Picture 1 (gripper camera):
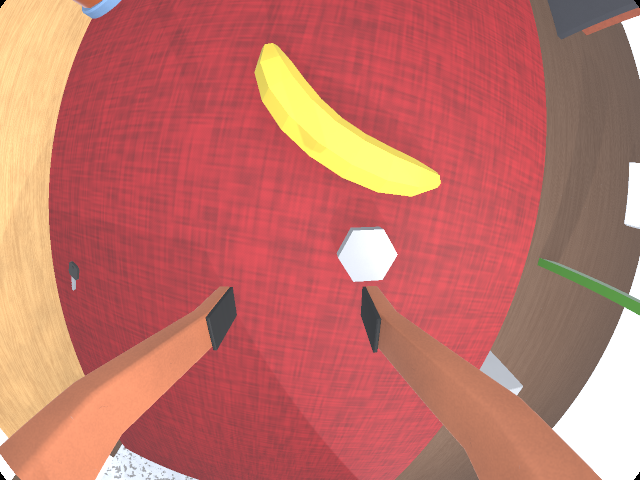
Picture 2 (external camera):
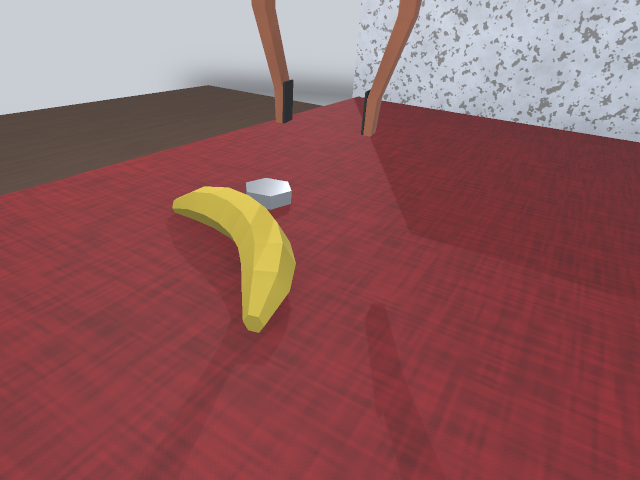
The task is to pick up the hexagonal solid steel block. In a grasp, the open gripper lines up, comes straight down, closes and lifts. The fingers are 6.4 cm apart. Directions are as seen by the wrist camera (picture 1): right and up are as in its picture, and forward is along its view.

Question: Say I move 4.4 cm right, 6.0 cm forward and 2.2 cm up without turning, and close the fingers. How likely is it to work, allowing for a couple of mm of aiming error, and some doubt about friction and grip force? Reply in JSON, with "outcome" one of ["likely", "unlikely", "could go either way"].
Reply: {"outcome": "likely"}

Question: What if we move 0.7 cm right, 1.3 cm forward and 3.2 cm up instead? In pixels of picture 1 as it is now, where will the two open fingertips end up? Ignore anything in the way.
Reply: [253, 239] and [371, 237]

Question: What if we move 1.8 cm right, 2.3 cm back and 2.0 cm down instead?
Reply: [261, 359] and [407, 354]

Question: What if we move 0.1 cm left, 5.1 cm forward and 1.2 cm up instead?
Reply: [256, 268] and [347, 267]

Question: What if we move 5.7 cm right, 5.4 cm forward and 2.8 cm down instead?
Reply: [338, 321] and [420, 316]

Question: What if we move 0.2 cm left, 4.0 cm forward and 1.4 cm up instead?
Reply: [251, 266] and [348, 265]

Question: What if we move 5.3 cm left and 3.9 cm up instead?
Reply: [151, 226] and [254, 222]
